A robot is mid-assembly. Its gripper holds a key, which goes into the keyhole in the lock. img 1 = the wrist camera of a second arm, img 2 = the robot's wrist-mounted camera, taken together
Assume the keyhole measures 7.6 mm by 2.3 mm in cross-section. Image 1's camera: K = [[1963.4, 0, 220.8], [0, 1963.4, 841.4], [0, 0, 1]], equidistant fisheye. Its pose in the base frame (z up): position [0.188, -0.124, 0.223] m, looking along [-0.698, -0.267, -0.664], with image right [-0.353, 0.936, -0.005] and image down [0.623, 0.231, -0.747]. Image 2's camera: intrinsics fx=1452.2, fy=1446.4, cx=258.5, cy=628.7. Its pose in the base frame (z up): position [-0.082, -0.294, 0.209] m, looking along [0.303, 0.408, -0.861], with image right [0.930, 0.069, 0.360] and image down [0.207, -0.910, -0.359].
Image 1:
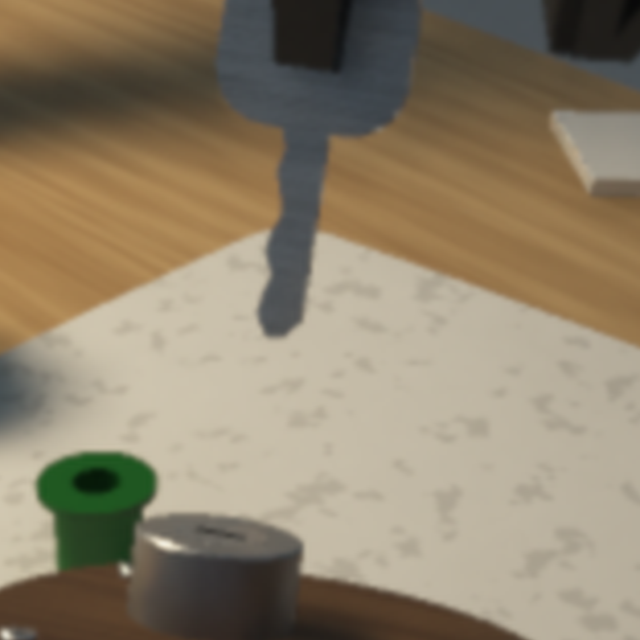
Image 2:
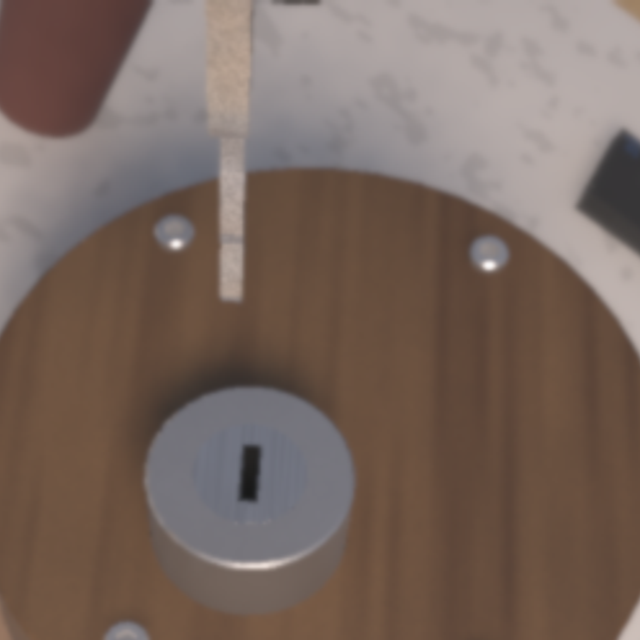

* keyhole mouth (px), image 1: (221, 533)
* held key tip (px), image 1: (273, 337)
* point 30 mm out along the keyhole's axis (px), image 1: (246, 328)
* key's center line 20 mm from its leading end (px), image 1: (294, 198)
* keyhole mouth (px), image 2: (250, 473)
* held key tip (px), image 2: (232, 292)
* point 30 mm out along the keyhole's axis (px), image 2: (254, 317)
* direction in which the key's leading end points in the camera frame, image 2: [-0.02, 0.43, 0.90]
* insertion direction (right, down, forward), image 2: [-0.02, 0.41, 0.91]
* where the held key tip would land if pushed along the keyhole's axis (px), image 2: (231, 446)
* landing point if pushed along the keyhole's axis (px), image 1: (249, 535)
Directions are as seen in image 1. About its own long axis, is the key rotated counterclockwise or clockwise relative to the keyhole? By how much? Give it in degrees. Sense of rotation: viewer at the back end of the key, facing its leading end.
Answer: 3 deg counterclockwise
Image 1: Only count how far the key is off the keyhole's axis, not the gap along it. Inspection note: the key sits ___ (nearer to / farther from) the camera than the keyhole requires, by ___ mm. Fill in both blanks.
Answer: Farther from, 1.2 mm
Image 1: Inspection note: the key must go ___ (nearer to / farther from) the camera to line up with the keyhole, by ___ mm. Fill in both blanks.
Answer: Nearer to, 1.2 mm
